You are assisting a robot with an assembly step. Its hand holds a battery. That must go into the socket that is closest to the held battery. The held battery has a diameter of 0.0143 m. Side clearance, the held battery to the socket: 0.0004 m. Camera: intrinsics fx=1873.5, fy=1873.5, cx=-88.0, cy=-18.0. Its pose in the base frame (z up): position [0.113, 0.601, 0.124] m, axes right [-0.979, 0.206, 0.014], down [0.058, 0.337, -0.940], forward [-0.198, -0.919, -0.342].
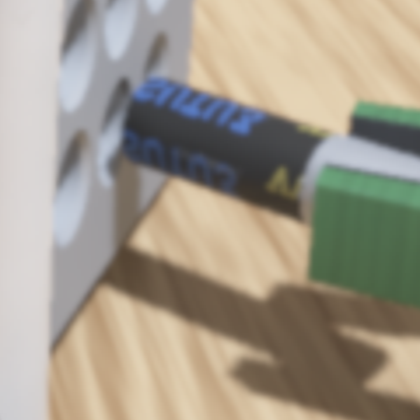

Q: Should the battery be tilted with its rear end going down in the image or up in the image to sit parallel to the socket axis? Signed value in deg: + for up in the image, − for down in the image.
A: 8
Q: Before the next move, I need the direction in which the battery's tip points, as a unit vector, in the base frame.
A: [0.58, -0.81, -0.01]
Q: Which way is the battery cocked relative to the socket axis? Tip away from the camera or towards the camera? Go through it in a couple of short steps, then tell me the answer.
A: If it were straight, the battery would be seen about 76° from end-on
It's seen about 59° from end-on
Its rear end leans 76 - 59 = 17° towards the camera, so its tip points away from the camera
Final answer: Away
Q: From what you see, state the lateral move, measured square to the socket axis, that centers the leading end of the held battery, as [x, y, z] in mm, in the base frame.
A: [3.0, 4.3, -0.5]
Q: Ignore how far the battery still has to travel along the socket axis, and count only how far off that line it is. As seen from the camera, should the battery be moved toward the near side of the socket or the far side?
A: near
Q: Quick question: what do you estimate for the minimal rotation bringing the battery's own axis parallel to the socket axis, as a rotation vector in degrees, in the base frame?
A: [0, 0, 20]
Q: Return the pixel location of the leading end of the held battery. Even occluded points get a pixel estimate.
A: (146, 119)
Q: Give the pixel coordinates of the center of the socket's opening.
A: (116, 131)
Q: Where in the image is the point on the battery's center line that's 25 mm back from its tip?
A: (284, 166)
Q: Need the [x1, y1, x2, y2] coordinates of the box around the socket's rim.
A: [101, 83, 130, 179]
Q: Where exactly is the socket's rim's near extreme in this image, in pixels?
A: (103, 129)
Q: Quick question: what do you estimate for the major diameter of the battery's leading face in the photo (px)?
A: 91 px
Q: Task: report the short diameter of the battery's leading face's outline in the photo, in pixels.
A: 48 px
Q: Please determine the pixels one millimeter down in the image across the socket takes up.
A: 6.5
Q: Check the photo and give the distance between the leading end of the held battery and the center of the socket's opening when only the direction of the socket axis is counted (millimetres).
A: 3.2 mm
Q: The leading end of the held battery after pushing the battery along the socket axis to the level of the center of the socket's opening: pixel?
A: (126, 116)
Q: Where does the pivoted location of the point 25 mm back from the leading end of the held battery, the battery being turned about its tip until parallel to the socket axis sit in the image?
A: (305, 147)
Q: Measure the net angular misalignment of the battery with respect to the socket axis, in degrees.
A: 20°
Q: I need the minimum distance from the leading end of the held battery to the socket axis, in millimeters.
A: 5.3 mm
